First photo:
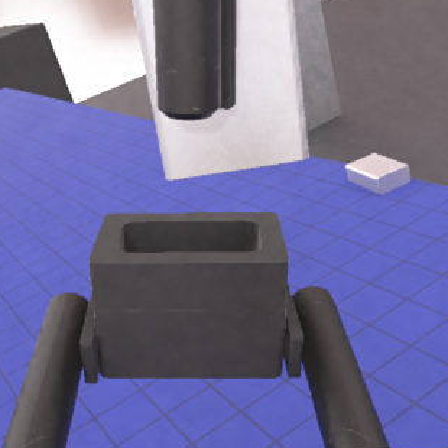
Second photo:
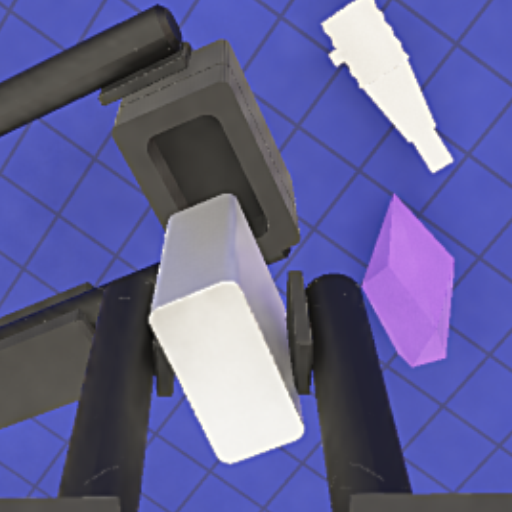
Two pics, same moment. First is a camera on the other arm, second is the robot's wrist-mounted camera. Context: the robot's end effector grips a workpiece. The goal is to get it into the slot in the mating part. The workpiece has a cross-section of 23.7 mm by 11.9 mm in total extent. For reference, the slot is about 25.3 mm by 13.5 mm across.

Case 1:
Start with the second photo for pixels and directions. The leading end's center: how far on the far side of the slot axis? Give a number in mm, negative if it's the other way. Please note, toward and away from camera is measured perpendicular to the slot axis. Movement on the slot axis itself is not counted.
7.5
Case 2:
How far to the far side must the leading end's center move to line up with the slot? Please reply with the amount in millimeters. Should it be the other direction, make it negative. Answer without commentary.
-7.5
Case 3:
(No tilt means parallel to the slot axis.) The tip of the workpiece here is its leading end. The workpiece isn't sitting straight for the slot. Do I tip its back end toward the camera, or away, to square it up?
Away
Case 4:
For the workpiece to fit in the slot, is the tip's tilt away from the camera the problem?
Yes
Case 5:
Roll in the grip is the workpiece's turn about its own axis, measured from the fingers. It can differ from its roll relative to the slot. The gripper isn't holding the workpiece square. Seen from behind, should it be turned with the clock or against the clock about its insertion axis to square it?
It should be turned with the clock.
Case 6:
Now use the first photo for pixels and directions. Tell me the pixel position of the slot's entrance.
(189,235)
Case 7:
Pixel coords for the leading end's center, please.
(236,161)
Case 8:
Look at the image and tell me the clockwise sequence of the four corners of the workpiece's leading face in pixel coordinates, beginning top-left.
(170,163), (302,143), (310,159), (164,181)
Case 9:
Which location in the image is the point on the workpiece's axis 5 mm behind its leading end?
(231,132)
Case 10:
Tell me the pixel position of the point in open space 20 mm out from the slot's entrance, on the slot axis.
(187,126)
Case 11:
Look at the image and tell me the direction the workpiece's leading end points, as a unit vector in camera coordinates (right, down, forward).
[0.16, 0.91, 0.38]
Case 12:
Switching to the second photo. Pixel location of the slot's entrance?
(209,188)
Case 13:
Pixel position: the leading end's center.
(227,267)
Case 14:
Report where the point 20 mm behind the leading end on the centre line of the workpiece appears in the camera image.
(228,321)
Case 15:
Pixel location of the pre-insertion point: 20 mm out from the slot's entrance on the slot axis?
(207,246)
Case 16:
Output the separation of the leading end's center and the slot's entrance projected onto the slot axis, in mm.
13.9
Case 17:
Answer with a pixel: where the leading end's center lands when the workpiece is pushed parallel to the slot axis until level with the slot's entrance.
(227,226)
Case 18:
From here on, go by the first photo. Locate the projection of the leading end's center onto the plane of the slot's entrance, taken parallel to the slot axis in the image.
(235,236)
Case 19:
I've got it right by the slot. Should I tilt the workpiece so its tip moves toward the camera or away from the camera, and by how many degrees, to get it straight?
Tip away from the camera, 4°
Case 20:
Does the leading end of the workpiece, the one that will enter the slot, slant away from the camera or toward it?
toward
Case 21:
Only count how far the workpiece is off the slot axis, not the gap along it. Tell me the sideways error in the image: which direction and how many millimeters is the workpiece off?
Right, 8.2 mm
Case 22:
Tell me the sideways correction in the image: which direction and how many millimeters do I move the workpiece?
Left, 8.2 mm
